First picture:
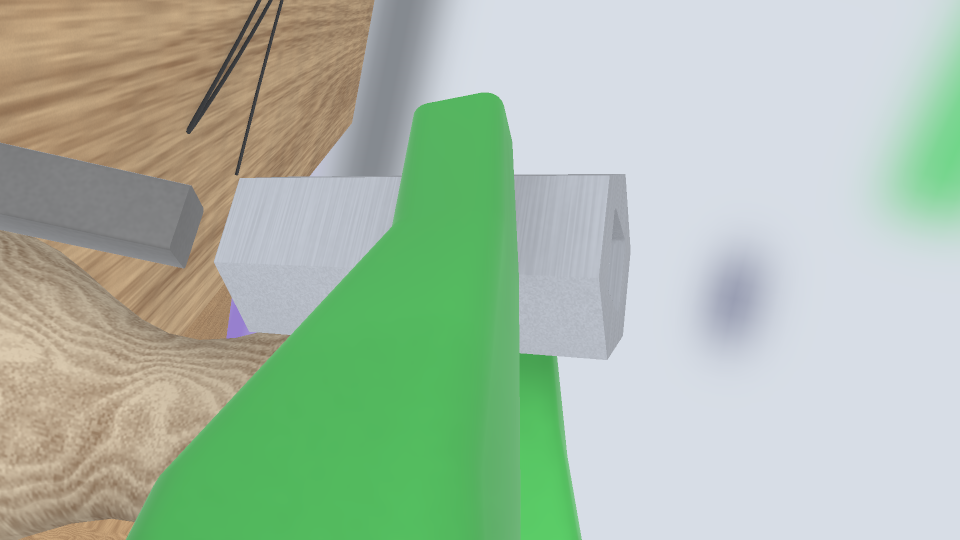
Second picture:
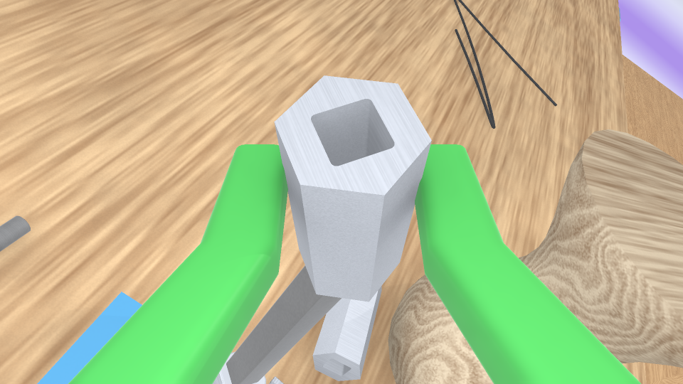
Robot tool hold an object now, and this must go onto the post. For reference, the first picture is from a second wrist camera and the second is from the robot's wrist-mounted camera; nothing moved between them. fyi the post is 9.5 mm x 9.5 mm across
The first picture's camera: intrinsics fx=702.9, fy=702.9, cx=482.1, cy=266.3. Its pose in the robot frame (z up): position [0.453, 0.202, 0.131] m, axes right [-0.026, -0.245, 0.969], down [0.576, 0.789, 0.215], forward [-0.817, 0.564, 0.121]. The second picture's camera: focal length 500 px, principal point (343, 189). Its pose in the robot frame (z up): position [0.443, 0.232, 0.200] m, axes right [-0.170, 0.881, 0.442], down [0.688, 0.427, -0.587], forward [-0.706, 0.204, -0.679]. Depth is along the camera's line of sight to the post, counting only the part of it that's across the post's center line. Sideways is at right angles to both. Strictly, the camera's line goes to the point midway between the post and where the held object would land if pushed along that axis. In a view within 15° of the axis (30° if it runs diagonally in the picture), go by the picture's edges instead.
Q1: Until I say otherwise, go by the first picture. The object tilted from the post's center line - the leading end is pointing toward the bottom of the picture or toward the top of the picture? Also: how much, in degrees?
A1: down, 9 degrees

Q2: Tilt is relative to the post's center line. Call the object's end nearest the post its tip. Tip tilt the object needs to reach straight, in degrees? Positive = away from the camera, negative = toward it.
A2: -27°

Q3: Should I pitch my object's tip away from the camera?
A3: No.

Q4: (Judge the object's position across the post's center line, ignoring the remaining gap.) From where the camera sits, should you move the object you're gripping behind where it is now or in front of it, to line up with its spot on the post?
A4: Behind

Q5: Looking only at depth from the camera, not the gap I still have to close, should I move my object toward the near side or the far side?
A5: Toward the far side.

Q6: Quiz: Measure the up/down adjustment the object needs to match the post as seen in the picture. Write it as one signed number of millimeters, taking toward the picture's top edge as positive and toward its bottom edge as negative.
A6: +0.7 mm

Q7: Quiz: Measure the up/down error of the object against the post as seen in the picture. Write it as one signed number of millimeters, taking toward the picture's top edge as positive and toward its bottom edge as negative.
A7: -0.7 mm

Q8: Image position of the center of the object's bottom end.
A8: (270, 250)

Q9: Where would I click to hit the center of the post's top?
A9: (187, 228)

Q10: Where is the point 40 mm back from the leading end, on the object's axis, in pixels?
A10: (550, 260)

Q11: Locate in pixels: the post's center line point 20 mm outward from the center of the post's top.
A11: (330, 259)

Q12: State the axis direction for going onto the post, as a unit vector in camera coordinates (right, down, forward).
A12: [-0.97, -0.21, -0.12]

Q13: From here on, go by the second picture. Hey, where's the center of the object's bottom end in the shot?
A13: (348, 256)

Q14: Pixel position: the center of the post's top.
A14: (329, 275)

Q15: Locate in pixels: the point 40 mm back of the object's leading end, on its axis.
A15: (351, 160)

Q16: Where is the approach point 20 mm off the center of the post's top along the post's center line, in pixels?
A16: (367, 232)

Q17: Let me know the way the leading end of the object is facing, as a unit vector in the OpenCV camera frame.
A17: [0.00, 0.50, 0.87]

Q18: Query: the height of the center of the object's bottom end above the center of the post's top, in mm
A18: 11.8 mm

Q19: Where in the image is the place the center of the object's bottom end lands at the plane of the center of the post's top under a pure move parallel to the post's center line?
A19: (327, 279)

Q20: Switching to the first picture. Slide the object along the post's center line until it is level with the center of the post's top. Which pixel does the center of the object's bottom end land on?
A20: (183, 232)

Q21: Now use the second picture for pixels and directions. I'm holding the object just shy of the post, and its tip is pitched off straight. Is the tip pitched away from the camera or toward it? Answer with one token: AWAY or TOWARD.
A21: AWAY

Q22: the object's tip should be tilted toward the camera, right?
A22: yes

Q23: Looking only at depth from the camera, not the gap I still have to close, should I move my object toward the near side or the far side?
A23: Toward the far side.

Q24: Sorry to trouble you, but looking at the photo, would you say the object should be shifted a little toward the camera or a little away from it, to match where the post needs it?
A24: away
